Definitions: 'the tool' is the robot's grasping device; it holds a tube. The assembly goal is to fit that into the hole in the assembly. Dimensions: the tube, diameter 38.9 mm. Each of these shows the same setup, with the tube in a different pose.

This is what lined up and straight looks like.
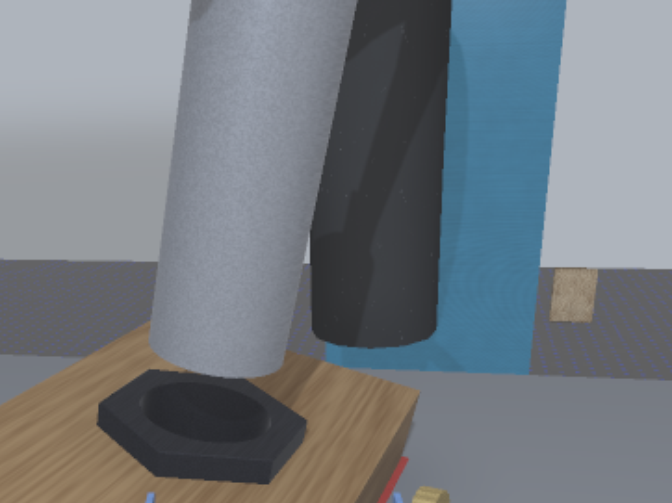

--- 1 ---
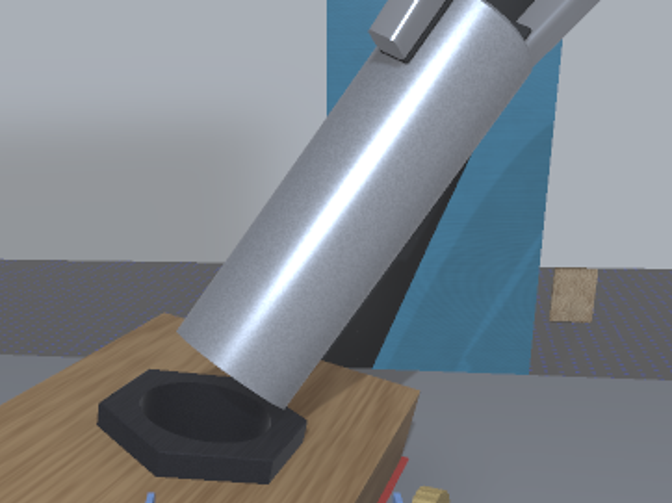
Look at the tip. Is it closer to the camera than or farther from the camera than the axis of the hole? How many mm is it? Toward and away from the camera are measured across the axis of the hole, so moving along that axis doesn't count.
Farther, 3.6 mm

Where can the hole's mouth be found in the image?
x=206, y=410

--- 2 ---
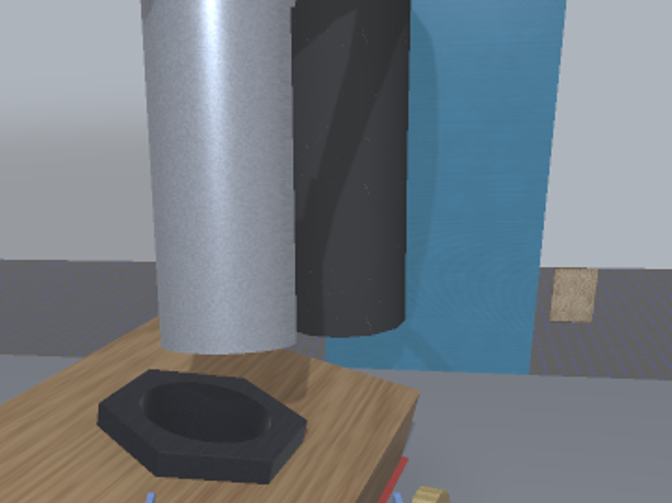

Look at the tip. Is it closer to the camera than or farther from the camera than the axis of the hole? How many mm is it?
Farther, 2.5 mm

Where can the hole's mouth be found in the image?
x=206, y=410

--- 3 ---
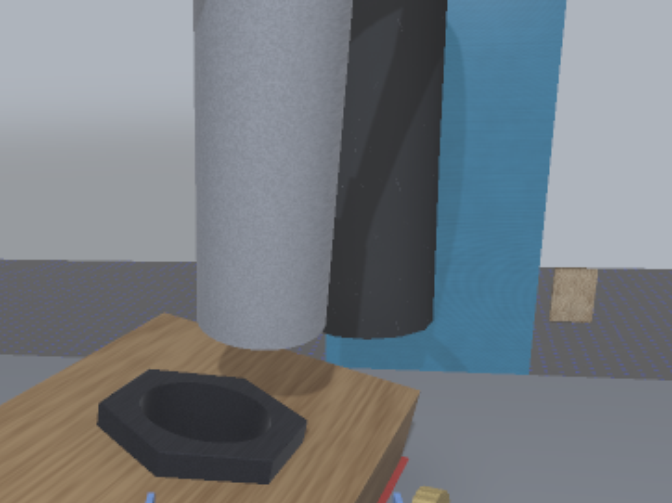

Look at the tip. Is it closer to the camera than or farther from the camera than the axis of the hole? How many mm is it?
Farther, 18.2 mm

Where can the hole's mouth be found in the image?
x=206, y=410

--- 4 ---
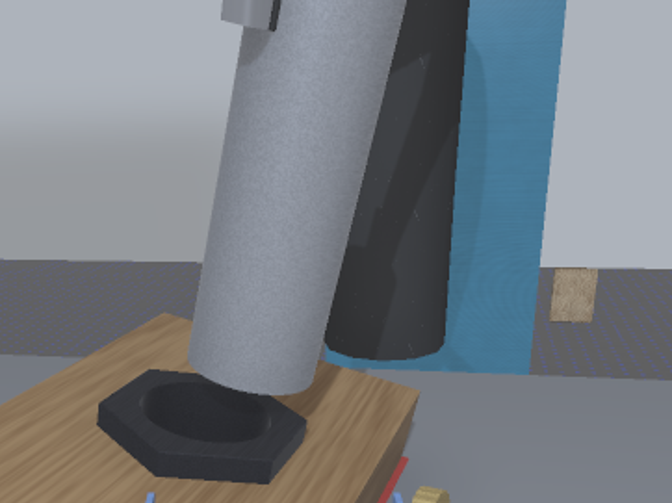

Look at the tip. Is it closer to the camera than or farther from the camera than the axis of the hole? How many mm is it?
Farther, 13.3 mm

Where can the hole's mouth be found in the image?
x=206, y=410

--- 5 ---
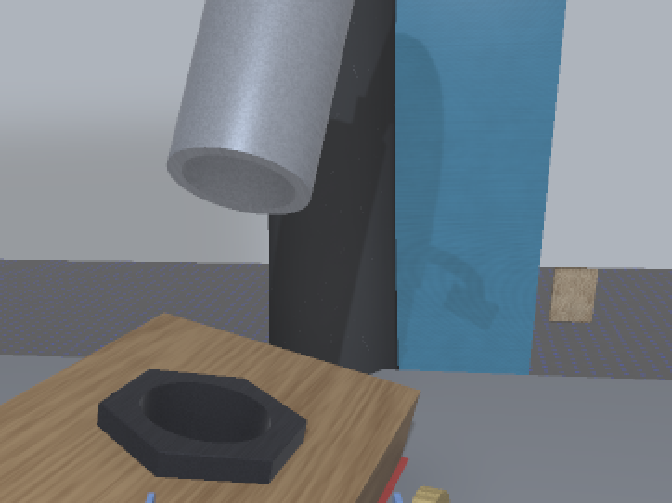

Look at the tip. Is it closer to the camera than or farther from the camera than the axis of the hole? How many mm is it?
Farther, 2.5 mm

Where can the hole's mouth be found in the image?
x=206, y=410
